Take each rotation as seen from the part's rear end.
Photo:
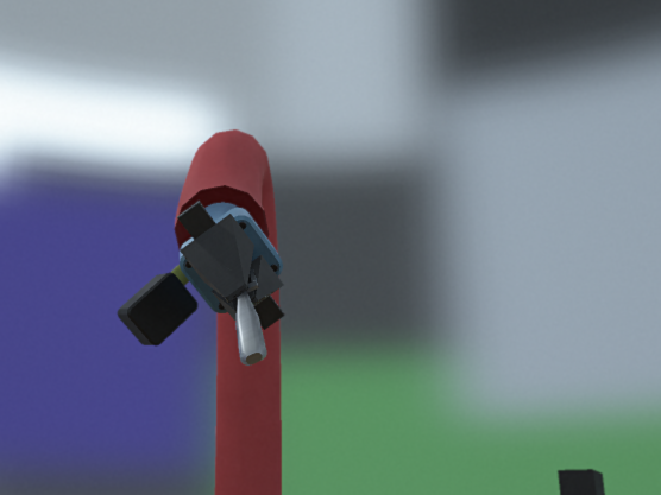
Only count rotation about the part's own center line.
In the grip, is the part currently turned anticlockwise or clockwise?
Anticlockwise
